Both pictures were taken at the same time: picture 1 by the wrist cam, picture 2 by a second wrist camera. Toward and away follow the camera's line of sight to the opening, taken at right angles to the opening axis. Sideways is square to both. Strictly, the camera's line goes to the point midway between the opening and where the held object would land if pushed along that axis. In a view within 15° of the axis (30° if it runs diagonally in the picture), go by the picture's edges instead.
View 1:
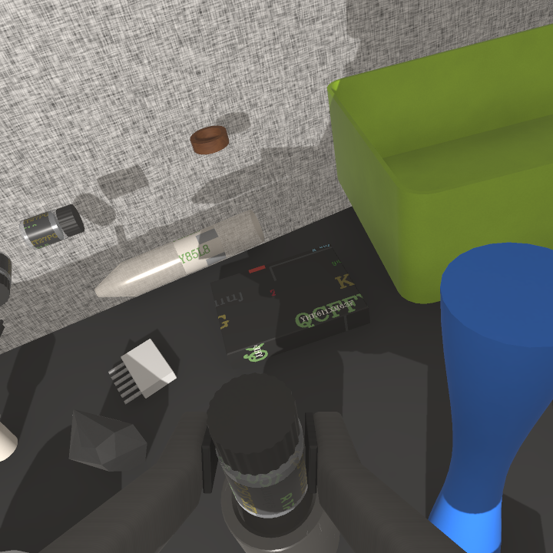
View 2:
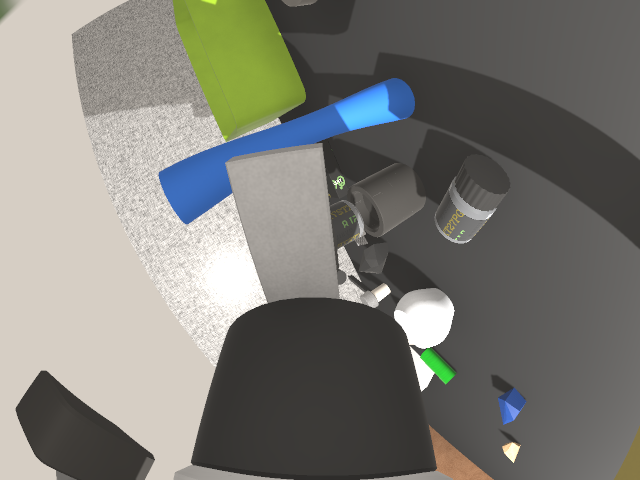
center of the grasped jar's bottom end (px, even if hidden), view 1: [271, 479]
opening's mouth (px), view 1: [273, 490]
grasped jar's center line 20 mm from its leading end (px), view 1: [262, 450]
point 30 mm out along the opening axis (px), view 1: [253, 448]
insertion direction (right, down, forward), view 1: [0.19, 0.73, 0.66]
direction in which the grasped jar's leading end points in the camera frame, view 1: [0.12, 0.73, 0.67]
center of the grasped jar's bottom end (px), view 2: [353, 217]
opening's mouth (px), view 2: [364, 212]
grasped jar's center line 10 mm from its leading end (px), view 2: [340, 224]
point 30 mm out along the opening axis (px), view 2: [325, 235]
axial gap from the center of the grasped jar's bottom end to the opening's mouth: 8.8 mm
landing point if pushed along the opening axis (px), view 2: [364, 210]
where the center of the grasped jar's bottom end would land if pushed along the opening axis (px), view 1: [276, 490]
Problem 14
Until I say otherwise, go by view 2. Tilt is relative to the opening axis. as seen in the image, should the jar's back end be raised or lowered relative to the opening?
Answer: it should be lowered.
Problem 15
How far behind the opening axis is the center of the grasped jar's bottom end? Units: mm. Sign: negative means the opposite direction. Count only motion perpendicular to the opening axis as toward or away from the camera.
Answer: -0.6
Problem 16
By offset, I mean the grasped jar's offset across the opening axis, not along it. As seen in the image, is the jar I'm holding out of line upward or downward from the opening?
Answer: upward
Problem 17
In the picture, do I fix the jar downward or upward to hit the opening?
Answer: Fix it downward in the picture.
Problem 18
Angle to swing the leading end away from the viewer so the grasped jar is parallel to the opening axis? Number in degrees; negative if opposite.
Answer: -3
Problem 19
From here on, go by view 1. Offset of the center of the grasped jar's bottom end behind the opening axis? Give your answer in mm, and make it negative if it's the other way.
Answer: -0.5
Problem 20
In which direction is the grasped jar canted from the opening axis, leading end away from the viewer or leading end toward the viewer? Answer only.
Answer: away
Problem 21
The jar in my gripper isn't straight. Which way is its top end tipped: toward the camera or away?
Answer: Toward the camera.
